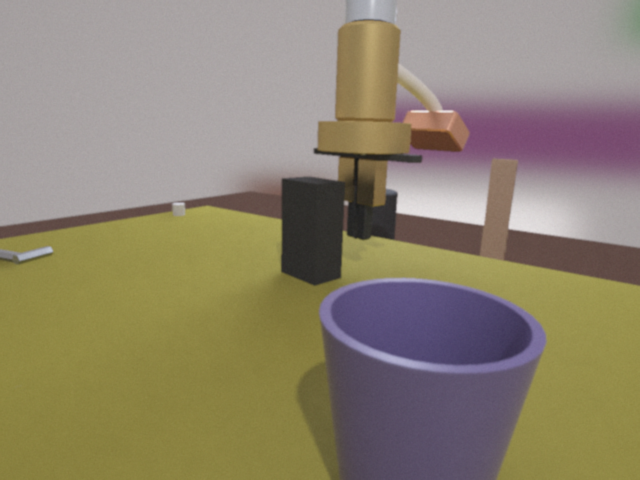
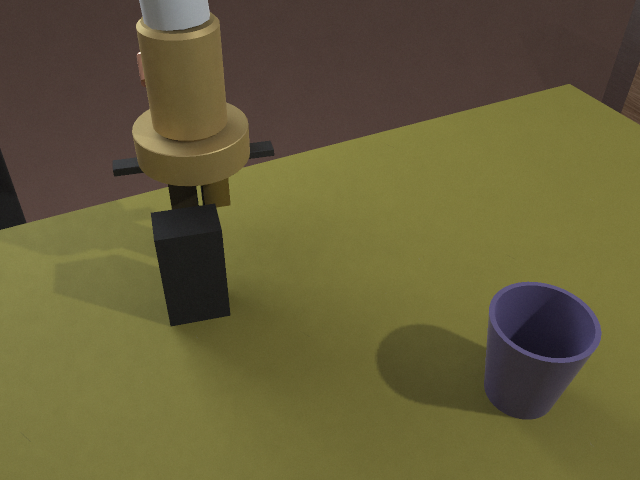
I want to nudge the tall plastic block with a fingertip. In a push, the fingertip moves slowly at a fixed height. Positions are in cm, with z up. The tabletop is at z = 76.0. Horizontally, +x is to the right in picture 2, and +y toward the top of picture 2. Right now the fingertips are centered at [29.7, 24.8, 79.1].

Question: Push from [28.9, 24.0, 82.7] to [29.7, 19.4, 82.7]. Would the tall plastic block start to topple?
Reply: Yes.
